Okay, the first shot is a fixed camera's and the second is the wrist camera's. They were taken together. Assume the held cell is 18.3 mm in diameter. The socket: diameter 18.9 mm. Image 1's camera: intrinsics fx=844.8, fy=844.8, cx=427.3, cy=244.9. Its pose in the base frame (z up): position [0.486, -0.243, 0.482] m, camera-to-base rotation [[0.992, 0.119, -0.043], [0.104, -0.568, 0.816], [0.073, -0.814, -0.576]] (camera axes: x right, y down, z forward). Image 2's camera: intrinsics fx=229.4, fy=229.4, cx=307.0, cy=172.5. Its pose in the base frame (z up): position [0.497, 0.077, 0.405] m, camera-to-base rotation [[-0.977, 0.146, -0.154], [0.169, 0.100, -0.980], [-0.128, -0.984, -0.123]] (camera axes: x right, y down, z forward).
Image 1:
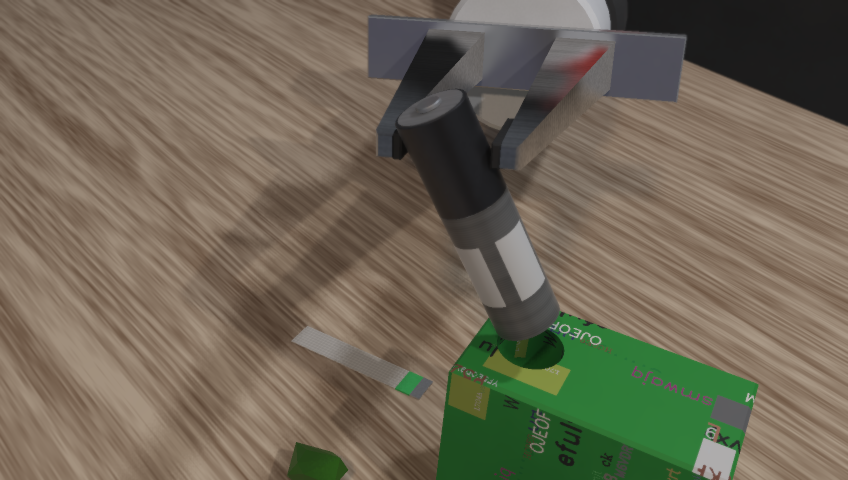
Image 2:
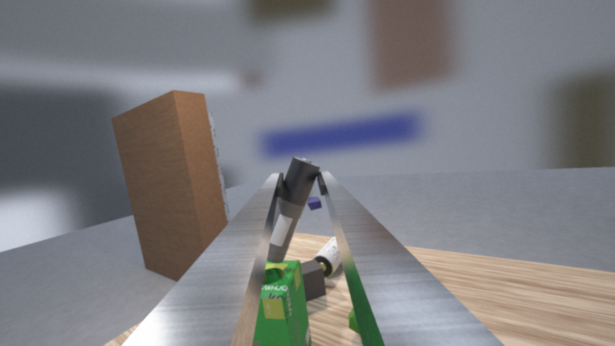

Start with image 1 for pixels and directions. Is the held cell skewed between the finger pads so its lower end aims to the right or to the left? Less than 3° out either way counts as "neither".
right
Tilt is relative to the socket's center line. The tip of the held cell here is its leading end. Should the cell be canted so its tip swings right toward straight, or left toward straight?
Left
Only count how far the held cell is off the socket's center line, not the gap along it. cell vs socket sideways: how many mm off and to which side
2 mm, left
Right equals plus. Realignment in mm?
2 mm
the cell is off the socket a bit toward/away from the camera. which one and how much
toward, 3 mm
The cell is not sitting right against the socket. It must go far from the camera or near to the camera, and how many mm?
Far from the camera, by 3 mm.
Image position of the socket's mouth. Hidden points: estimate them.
(530, 345)
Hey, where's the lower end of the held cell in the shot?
(527, 318)
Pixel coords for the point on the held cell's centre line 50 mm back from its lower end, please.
(454, 161)
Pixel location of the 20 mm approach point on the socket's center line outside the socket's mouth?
(541, 289)
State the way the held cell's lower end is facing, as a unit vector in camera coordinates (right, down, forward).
[0.40, 0.80, 0.45]
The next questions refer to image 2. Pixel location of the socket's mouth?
(269, 275)
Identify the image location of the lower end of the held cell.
(270, 255)
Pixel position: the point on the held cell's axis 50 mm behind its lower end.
(298, 184)
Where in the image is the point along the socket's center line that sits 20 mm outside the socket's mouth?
(264, 246)
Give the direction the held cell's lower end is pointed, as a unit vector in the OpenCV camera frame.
[-0.36, 0.93, 0.08]
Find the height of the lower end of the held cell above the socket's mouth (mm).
12 mm
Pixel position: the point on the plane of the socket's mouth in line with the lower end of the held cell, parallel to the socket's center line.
(273, 272)
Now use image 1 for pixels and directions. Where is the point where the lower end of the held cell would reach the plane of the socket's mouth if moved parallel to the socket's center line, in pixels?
(521, 351)
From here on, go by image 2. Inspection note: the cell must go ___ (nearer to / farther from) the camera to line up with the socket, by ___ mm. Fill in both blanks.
Nearer to, 3 mm
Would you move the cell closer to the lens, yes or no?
Yes
